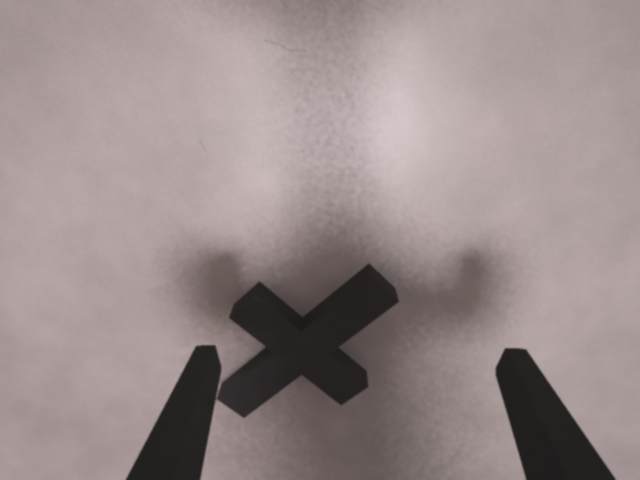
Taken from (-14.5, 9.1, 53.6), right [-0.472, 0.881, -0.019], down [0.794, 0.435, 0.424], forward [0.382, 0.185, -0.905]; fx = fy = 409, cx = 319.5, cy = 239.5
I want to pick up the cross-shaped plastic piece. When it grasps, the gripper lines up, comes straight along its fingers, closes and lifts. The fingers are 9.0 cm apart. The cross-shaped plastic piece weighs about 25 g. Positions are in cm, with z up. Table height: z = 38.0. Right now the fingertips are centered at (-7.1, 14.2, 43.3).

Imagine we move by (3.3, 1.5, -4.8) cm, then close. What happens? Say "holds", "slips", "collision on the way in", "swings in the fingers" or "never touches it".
holds

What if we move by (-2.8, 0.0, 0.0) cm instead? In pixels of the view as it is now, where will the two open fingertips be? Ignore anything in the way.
(253, 291) and (560, 294)

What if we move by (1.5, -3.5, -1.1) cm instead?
(116, 324) and (377, 326)

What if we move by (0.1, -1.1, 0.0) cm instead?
(185, 345) and (470, 347)

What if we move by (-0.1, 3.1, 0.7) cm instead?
(304, 405) and (589, 408)

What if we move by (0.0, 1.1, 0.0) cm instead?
(249, 368) and (526, 371)

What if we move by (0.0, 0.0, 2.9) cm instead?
(191, 431) and (543, 436)

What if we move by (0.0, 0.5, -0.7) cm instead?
(237, 347) and (504, 350)
